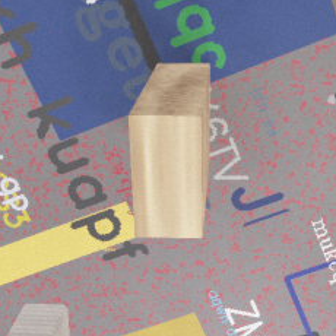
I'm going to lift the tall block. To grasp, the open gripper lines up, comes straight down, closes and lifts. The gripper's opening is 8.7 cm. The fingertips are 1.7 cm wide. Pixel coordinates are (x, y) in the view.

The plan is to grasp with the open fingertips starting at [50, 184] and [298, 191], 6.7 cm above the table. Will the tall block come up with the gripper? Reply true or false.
true
